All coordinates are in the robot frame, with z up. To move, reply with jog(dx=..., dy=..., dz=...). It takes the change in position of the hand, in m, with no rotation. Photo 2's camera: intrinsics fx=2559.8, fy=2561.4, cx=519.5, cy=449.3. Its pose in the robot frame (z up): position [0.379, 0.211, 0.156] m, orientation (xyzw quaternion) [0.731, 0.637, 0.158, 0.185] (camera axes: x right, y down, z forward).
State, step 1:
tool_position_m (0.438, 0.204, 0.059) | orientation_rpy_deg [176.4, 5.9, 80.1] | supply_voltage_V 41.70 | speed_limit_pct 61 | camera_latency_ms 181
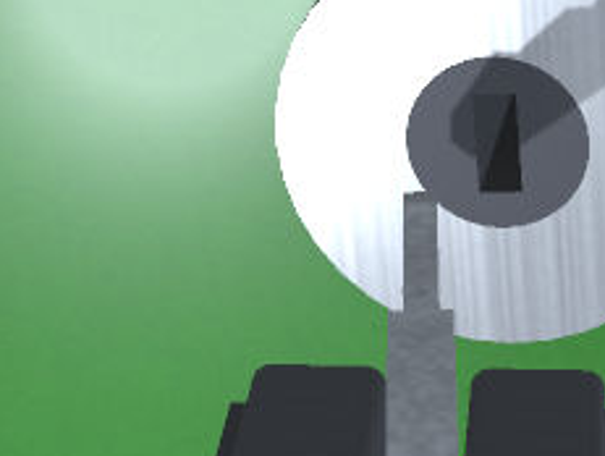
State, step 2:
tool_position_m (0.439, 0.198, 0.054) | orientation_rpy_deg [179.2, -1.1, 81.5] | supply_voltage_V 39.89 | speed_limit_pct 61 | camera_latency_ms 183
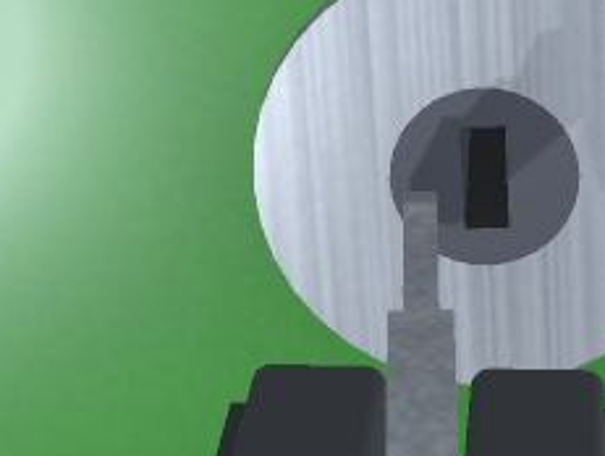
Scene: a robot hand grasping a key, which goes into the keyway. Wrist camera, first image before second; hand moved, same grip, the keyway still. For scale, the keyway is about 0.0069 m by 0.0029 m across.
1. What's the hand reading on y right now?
0.198 m
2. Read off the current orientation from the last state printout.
[179.2, -1.1, 81.5]
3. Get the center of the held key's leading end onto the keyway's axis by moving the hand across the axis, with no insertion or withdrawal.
jog(dx=-0.001, dy=0.004, dz=0.000)
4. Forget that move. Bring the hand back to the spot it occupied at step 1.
jog(dx=-0.001, dy=0.006, dz=0.005)
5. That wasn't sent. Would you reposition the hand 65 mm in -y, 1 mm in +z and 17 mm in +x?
jog(dx=0.017, dy=-0.065, dz=0.001)
